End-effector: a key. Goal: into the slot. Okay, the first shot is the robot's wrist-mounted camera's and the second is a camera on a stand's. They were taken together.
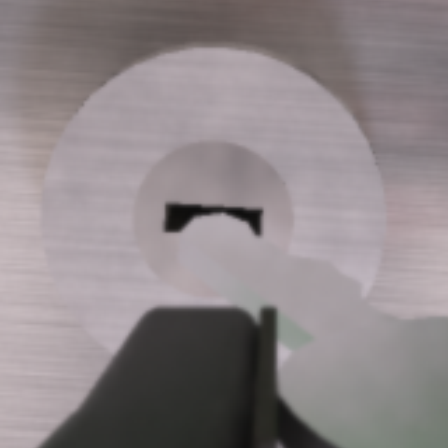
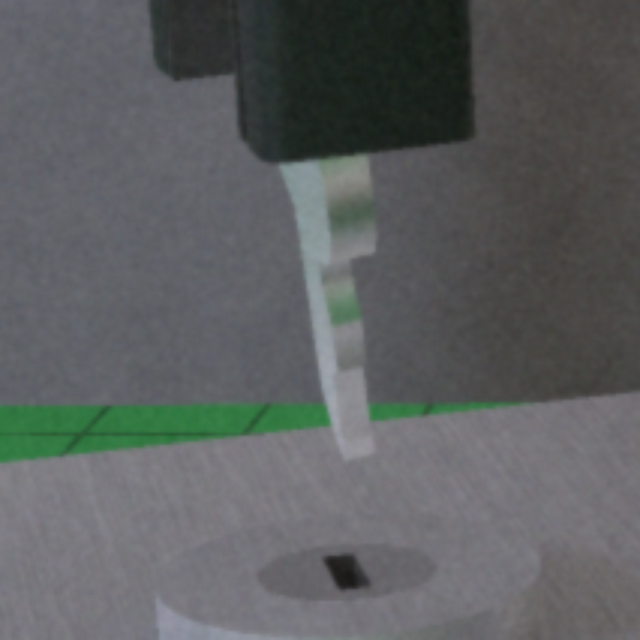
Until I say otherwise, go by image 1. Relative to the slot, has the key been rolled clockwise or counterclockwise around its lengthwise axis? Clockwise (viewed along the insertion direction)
Counterclockwise

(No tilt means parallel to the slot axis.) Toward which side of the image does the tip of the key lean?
Left

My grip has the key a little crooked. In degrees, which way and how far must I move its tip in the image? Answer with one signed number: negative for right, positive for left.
-28.6°

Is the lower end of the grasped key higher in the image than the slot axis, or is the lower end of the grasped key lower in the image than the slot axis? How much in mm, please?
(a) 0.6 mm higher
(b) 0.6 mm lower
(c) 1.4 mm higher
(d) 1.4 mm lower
c

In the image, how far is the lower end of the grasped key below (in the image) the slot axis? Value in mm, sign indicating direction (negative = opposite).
-1.4

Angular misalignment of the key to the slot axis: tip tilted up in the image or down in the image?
Up
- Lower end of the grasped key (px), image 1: (208, 228)
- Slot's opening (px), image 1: (213, 220)
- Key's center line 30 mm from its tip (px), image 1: (400, 369)
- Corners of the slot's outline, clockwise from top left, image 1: (165, 202), (262, 208), (260, 237), (163, 231)
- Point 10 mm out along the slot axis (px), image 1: (208, 244)
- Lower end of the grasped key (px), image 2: (354, 446)
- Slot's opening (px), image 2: (346, 572)
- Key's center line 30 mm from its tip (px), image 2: (315, 172)
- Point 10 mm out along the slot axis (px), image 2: (337, 453)
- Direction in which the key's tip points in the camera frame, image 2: [0.18, 0.71, 0.68]
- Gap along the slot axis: 10.4 mm
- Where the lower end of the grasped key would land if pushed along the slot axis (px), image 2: (364, 570)
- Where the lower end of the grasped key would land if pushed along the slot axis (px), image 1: (213, 204)

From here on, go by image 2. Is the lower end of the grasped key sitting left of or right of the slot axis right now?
Right

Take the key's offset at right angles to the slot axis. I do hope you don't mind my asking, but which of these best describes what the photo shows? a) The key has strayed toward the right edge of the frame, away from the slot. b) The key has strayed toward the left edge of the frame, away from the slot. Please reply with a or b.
a
